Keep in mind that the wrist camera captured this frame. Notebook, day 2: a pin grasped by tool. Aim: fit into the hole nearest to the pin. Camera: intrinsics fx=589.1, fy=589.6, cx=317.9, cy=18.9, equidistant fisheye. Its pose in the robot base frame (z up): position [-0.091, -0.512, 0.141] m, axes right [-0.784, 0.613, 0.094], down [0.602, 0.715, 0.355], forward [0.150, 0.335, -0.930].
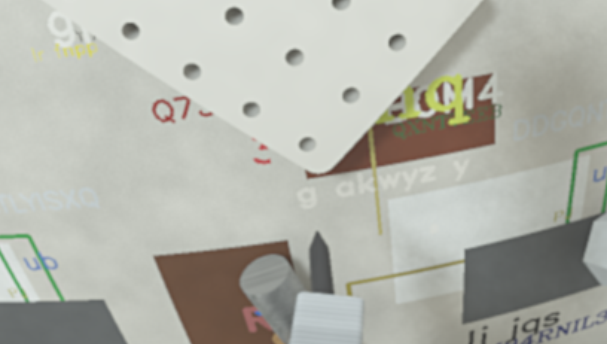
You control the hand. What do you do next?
Swing the pin's back end 4 deg away from the viewer, pivoting on its tip. Move the pin 0.8 mm to the right and 0.8 mm away from the viewer. Then guide it straight in.
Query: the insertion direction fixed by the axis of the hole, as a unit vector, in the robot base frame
[0.00, 0.00, -1.00]
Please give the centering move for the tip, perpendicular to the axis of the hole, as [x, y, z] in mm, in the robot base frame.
[-0.3, 1.1, 0.0]
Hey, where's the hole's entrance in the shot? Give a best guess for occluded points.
[307, 144]
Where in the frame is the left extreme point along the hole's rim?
[298, 145]
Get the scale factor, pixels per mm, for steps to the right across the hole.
3.0
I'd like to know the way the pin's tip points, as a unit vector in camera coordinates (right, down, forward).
[-0.06, -0.29, 0.96]
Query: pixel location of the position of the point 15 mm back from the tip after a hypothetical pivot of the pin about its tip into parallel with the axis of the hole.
[322, 270]
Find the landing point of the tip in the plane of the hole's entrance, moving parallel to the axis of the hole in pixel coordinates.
[304, 142]
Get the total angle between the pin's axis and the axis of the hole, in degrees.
5
